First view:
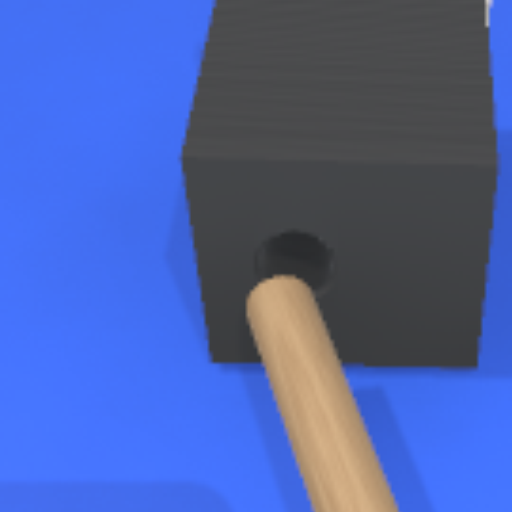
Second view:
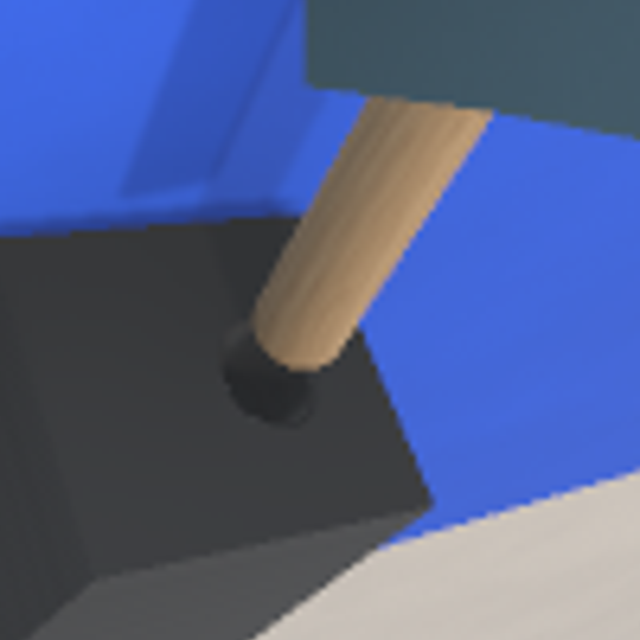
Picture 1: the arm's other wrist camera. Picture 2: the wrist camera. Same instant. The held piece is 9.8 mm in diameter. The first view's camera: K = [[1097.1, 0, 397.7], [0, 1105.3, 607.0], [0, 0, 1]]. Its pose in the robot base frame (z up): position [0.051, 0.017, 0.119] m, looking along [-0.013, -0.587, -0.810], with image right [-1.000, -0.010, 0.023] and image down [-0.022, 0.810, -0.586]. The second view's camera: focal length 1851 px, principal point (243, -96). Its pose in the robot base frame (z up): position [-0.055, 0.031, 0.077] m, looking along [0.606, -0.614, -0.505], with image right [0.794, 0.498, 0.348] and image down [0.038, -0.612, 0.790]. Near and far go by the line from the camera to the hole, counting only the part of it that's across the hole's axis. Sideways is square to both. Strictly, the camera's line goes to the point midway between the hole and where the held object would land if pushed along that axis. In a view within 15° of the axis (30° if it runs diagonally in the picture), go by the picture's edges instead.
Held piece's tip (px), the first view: (279, 305)
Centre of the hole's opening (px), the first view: (296, 267)
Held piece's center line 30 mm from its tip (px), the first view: (335, 454)
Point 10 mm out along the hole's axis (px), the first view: (291, 313)
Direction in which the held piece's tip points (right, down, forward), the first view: [-0.29, -0.78, 0.55]
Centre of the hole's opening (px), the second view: (269, 374)
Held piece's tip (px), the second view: (299, 324)
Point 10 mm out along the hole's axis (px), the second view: (320, 328)
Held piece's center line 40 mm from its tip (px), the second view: (416, 127)
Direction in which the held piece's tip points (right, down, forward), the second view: [-0.23, 0.60, 0.77]
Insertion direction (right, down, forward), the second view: [-0.50, 0.61, 0.61]
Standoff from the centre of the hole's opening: 4.7 mm
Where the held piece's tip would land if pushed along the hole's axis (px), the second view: (276, 345)
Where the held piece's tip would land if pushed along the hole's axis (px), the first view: (282, 283)
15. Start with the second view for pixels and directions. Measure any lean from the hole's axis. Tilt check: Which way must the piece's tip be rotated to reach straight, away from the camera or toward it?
The tip must be rotated 16° toward the camera.
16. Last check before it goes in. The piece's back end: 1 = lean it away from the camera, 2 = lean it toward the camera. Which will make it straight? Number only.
1
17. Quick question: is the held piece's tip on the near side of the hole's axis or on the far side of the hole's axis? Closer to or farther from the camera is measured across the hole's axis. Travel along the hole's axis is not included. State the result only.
Far side
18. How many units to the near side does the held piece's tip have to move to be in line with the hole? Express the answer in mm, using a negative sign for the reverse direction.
3.3
